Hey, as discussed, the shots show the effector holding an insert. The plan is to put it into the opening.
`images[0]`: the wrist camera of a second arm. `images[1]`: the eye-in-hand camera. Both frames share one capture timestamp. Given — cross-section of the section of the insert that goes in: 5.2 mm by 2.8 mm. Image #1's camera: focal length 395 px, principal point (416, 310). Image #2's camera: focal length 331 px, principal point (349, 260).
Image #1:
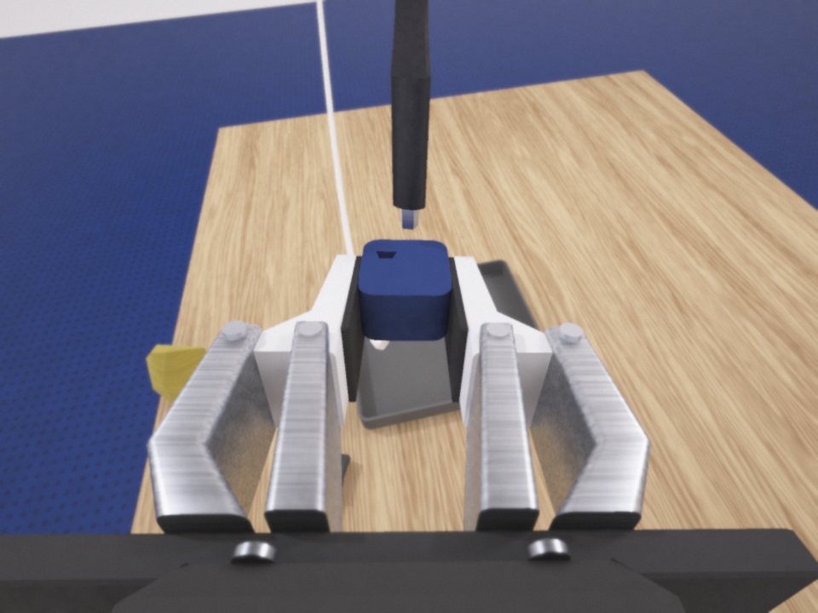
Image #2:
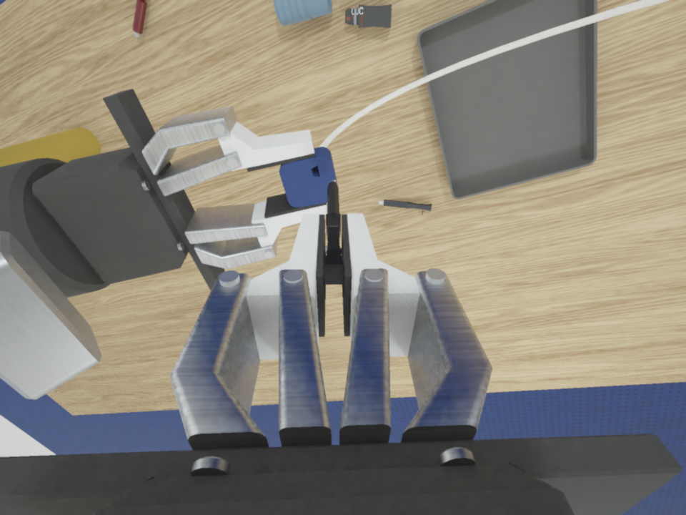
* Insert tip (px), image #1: (408, 226)
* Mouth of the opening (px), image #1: (386, 254)
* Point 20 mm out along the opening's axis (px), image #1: (384, 185)
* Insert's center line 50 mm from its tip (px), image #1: (411, 4)
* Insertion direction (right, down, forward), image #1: [-0.03, 0.75, 0.66]
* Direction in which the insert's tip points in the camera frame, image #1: [-0.03, 0.75, 0.66]
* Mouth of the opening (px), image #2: (315, 171)
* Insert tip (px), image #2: (333, 184)
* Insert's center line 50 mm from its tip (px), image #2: (333, 239)
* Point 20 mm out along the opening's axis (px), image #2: (313, 188)
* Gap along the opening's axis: 5 mm
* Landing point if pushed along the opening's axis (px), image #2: (332, 180)
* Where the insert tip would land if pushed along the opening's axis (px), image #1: (408, 240)

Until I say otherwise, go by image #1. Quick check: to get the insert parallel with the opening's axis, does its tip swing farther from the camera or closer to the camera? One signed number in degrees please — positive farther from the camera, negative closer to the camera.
0

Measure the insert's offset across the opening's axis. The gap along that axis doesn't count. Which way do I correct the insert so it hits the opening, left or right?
left

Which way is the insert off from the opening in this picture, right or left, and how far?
Right, 6 mm

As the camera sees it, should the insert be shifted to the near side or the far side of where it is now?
the near side
